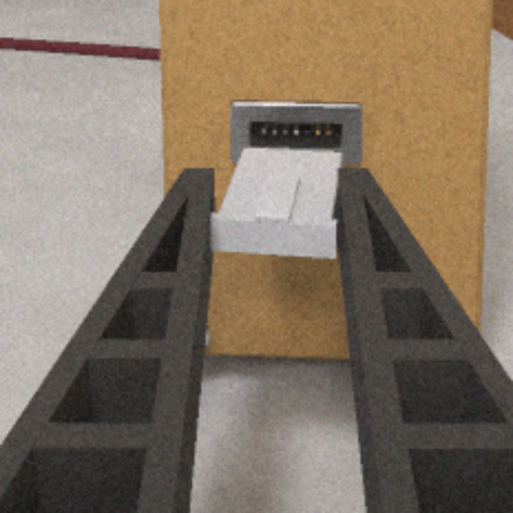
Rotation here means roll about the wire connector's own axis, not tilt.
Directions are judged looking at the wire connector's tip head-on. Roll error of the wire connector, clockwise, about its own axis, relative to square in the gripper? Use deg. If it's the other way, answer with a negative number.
0
